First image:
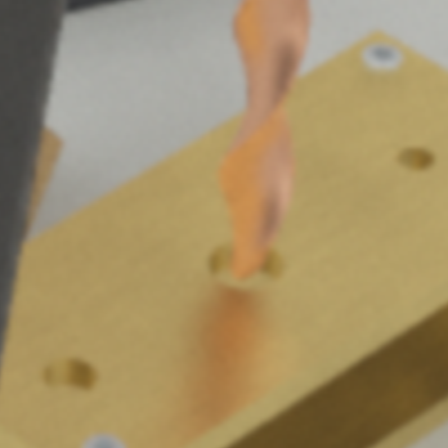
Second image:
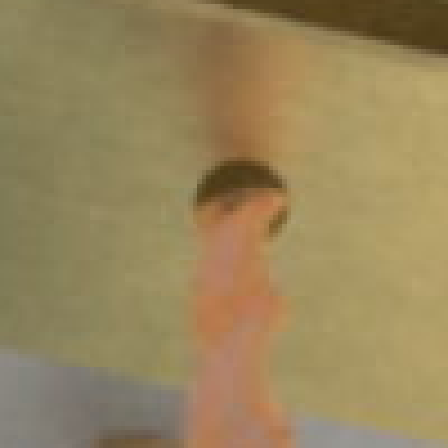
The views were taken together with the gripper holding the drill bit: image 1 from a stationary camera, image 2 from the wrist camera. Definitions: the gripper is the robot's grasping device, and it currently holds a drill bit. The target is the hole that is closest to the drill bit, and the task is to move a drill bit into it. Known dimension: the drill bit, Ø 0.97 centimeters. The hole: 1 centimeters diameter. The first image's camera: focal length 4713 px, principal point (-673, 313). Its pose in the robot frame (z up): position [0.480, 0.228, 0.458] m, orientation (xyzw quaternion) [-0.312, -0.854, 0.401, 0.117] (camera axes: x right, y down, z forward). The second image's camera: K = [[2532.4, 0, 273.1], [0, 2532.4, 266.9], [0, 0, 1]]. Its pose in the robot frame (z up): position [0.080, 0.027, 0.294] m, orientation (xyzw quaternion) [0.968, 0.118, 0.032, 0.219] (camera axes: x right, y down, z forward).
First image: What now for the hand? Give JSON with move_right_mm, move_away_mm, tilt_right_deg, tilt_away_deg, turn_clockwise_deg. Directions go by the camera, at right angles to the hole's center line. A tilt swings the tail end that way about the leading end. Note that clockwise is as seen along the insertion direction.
{"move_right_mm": 0.0, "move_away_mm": 0.0, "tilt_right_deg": 0, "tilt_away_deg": 0, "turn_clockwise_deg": 0}
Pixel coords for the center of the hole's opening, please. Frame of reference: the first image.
(247, 264)
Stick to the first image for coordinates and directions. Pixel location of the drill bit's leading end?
(248, 256)
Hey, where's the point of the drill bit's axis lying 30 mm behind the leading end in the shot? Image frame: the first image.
(266, 75)
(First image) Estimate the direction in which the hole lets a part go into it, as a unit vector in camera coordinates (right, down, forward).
[0.05, 0.76, 0.65]
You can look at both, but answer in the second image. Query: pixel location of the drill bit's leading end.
(241, 209)
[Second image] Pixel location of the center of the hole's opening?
(241, 203)
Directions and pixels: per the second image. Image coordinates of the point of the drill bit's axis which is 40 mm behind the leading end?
(241, 395)
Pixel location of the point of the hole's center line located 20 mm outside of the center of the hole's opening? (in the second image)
(241, 288)
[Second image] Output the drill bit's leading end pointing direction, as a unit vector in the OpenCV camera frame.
[-0.01, -0.43, 0.90]
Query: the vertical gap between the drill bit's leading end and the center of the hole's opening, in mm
1 mm
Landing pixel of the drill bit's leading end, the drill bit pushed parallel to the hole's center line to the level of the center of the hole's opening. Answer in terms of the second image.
(241, 203)
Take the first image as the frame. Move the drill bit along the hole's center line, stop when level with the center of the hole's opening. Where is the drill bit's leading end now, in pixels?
(247, 264)
